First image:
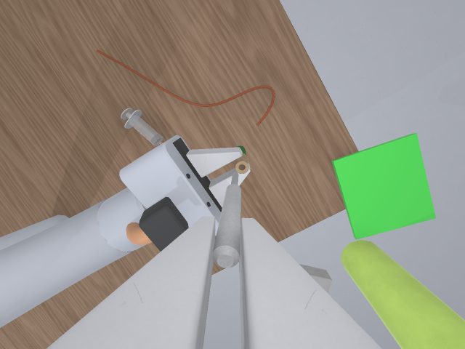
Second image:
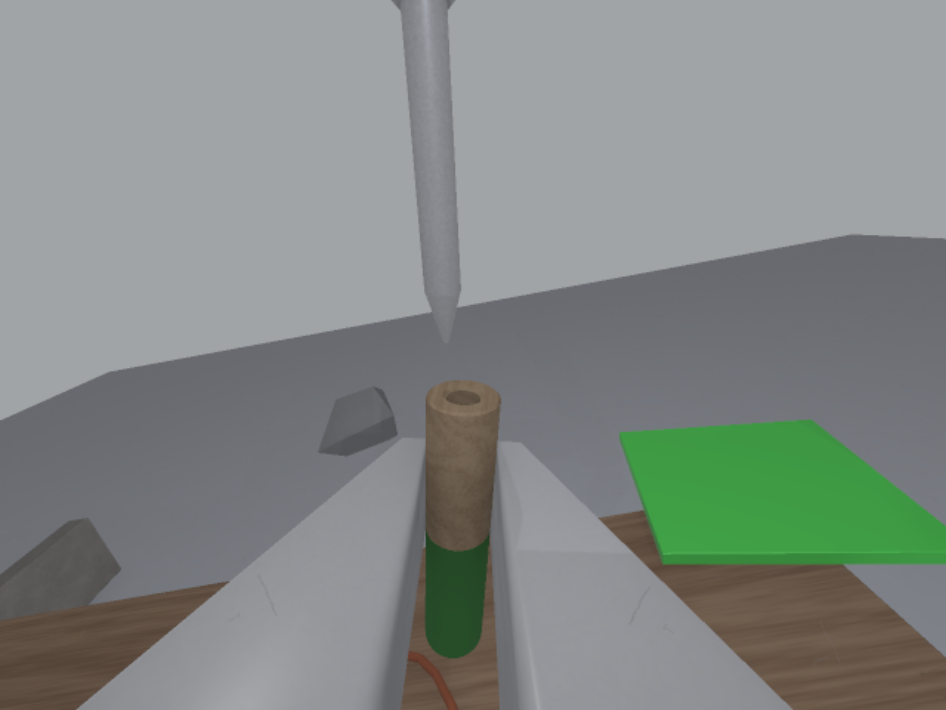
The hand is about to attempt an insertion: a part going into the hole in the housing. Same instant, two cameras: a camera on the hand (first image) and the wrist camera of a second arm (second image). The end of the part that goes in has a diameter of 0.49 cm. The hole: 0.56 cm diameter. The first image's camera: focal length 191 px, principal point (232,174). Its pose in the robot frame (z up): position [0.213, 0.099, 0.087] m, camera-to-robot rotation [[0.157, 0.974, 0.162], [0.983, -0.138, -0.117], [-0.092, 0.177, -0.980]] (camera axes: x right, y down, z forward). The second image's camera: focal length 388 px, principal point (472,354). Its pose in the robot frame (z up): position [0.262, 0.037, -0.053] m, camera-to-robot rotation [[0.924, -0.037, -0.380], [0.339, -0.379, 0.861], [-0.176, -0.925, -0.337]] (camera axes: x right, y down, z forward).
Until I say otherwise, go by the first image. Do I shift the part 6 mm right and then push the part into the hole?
No. Swing the part's tail end 2.3° right and 4.2° away from the camera, pivoting on its tip. Then make that move, and slide it straight in.
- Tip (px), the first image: (235,172)
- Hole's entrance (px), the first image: (242,167)
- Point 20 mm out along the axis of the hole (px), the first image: (243,176)
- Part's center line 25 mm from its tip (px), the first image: (234,182)
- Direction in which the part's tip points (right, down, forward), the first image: [0.05, -0.31, 0.95]
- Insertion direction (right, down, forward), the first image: [0.01, -0.38, 0.93]
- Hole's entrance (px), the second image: (463,394)
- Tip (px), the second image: (446,342)
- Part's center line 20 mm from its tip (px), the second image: (435,187)
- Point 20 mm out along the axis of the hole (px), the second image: (469,270)
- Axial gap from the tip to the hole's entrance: 11 mm
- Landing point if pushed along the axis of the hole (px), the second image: (444,409)
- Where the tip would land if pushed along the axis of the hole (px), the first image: (235,167)

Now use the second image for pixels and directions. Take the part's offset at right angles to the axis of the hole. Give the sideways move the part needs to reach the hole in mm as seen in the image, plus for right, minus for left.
+3 mm

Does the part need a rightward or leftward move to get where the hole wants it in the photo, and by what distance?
Rightward, 3 mm
